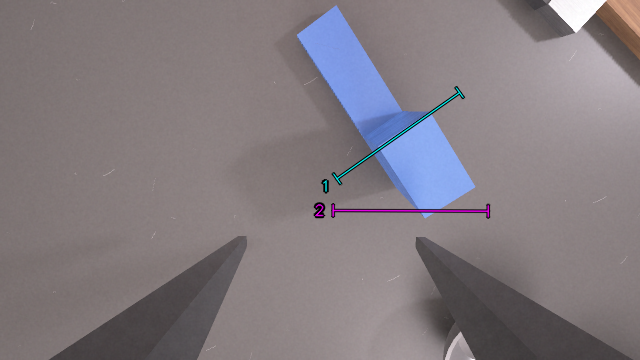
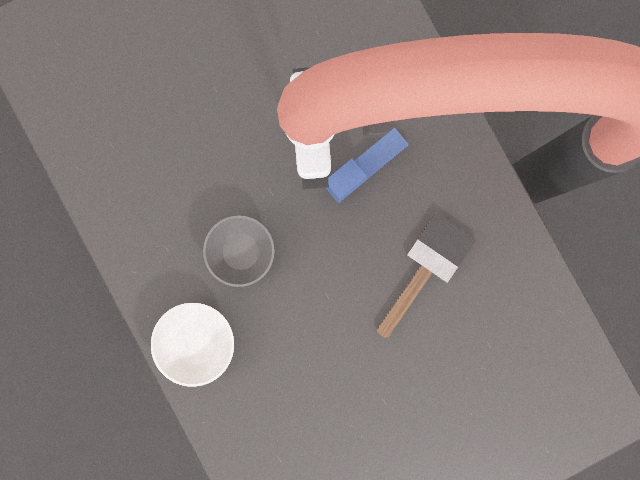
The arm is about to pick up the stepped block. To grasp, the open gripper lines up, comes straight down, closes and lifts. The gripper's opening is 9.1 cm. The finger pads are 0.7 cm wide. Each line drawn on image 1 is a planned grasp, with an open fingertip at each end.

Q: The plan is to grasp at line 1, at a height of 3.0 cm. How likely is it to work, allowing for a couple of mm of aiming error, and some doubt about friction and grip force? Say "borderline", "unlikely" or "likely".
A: likely
